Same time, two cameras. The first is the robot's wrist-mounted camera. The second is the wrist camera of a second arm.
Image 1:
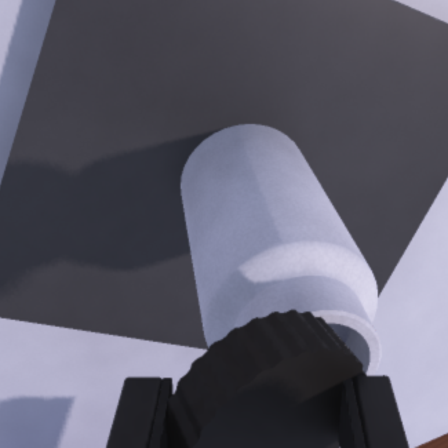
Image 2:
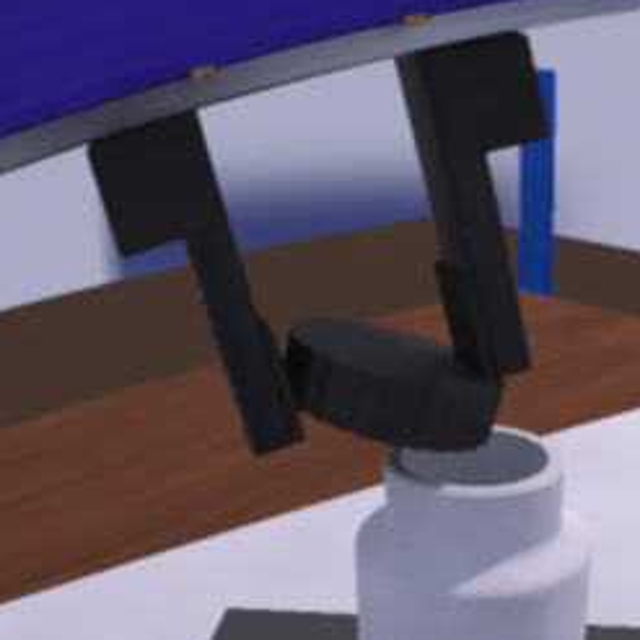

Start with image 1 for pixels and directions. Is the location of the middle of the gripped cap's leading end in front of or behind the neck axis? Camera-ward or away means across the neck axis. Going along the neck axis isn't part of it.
in front
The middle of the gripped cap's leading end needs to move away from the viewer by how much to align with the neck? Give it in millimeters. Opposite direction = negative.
10.6
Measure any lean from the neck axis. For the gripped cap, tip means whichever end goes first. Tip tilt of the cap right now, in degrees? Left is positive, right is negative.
+15.8°
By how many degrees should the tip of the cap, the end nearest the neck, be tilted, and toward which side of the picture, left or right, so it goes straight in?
15.8° to the right
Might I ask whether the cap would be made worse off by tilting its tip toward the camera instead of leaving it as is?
Yes
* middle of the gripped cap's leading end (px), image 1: [255, 391]
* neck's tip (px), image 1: [313, 369]
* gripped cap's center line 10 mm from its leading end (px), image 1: [279, 430]
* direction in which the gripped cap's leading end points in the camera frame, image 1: [-0.48, -0.38, 0.79]
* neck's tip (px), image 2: [474, 455]
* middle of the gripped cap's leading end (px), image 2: [383, 408]
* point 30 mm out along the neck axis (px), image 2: [476, 302]
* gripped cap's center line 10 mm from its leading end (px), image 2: [397, 358]
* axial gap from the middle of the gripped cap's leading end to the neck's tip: 8.9 mm
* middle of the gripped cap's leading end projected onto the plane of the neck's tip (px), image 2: [384, 452]
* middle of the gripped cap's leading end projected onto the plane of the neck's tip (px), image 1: [247, 358]
